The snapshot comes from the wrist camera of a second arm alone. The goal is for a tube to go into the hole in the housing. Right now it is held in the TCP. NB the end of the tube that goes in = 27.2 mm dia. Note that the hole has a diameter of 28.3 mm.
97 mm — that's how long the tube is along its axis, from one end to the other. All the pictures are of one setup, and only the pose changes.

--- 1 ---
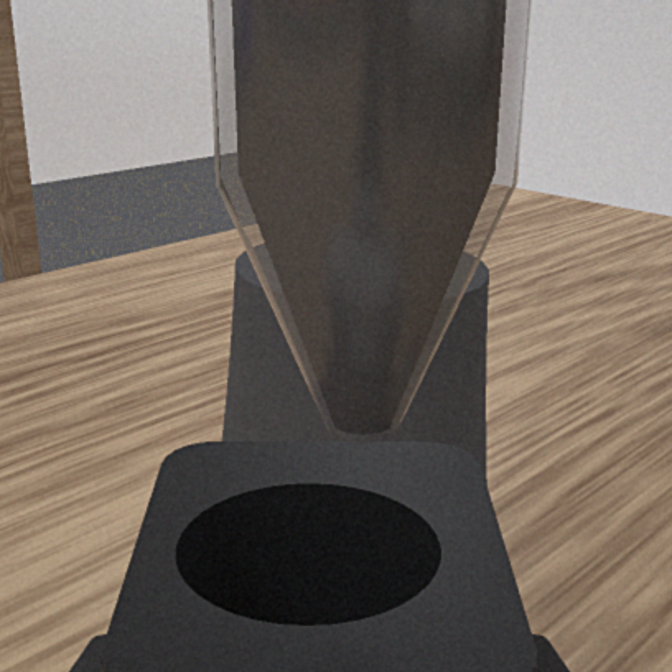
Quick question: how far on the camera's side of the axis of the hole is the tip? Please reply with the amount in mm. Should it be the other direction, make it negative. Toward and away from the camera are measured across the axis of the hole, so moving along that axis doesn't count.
-1
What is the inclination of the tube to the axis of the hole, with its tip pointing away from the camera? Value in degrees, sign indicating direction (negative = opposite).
-4
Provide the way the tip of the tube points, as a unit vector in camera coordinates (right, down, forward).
[0.01, 0.91, 0.42]

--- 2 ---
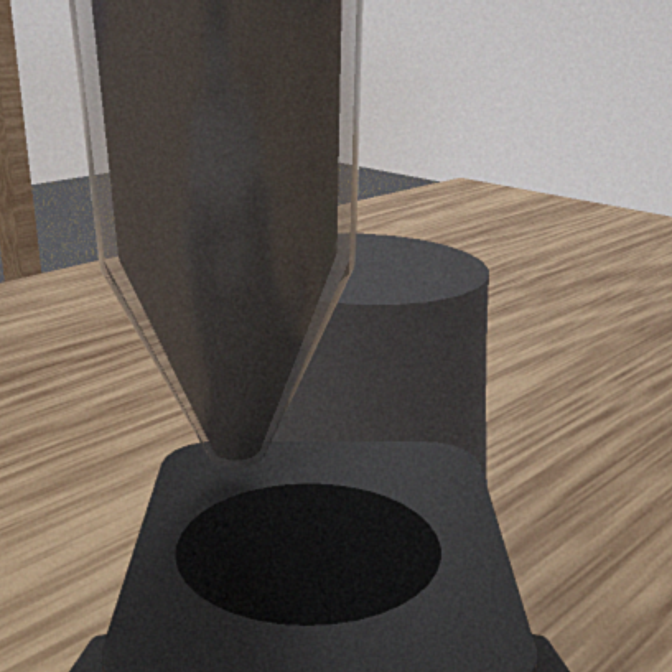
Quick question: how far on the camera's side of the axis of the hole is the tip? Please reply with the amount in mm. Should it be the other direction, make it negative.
-17
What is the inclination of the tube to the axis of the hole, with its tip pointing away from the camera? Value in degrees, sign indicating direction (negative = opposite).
4
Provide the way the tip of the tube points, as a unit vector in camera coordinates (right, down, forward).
[-0.01, 0.84, 0.55]
